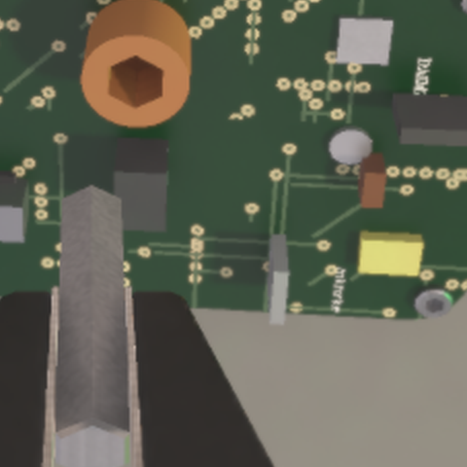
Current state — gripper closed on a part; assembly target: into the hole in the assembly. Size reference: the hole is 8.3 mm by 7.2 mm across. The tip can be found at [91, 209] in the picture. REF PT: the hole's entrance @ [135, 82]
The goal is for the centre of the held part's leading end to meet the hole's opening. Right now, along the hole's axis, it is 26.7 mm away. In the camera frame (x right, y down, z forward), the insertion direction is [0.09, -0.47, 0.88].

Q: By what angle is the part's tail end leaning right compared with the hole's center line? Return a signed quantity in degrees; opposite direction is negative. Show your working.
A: Tip at [91, 209]
30 mm back along its center line: [92, 422]
If it were straight, that would be at [64, 421]
The difference has a component of 27.8 px right
At about 11.07 px/mm, that's 27.8 / 11.07 = 2.5 mm
Its tail end leans asin(2.5 / 30) = 5° that way, so its tip points left
So: 5
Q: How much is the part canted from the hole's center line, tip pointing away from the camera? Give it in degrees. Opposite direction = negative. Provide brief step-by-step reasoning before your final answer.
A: If it were straight, the part would be seen about 39° from end-on
It's seen about 39° from end-on
Its tail end leans 39 - 39 = 0°
So: 0
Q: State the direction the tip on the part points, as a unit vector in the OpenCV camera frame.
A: [0.00, -0.47, 0.88]
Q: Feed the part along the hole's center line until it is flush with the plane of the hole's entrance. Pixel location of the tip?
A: [108, 79]
